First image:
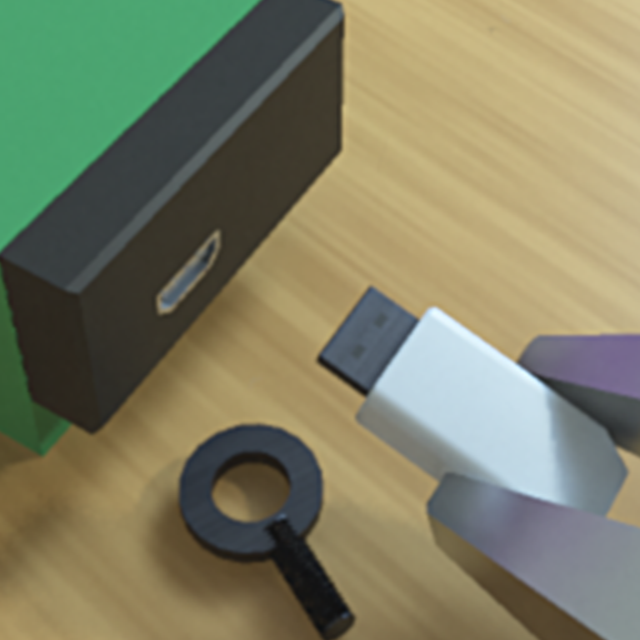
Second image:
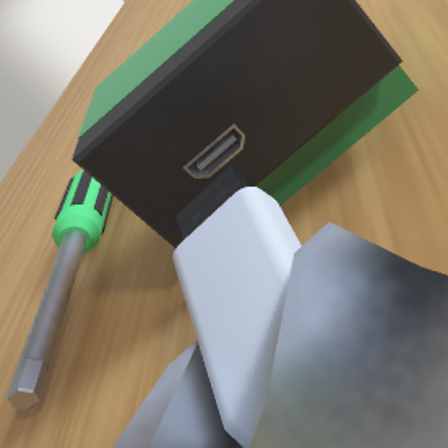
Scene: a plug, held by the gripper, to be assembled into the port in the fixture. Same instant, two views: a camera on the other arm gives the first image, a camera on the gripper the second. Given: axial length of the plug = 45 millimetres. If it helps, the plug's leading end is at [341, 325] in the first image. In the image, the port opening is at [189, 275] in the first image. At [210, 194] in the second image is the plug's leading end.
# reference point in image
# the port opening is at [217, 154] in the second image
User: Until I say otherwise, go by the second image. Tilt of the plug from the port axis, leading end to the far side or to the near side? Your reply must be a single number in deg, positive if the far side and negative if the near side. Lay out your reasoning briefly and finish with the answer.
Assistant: If it were straight, the plug would be seen about 29° from end-on
It's seen about 44° from end-on
Its tail end leans 44 - 29 = 15° to the far side, so its leading end points to the near side
Answer: -15
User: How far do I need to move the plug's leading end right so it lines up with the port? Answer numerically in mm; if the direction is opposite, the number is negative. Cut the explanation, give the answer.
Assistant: 2.7
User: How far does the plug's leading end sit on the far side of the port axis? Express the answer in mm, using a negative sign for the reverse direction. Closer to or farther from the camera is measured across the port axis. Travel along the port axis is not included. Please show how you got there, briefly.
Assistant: The second image: leading end at [210, 194], port at [217, 154]
The first image: leading end at [341, 325], port at [189, 275]
Let g be the gap along the axis, d the offset away from the second image's camera, and s the offset to the right in the second image
s ≈ -2.7 mm
In the second image it looks 6.9 mm out along the axis: 0.43 g + 0.9 d + 0.02 s = 6.9
In the first image it looks 22.8 mm out along the axis: 0.91 g + 0.17 d + 0.37 s = 22.8
Solving: g = 27.1 mm, d = -5.2 mm
Answer: -5.2
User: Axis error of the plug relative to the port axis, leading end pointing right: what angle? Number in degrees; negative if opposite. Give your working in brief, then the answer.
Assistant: Leading end at [210, 194]
30 mm back along its center line: [268, 331]
If it were straight, that would be at [227, 303]
The difference has a component of 36.2 px right
At about 7.27 px/mm, that's 36.2 / 7.27 = 5.0 mm
Its tail end leans asin(5.0 / 30) = 10° that way, so its leading end points left
Answer: -10
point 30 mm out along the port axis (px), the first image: [356, 360]
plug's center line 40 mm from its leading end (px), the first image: [572, 491]
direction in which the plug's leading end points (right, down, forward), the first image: [-0.82, -0.56, 0.14]
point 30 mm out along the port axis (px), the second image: [231, 224]
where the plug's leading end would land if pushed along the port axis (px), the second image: [201, 136]
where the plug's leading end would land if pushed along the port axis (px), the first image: [188, 248]
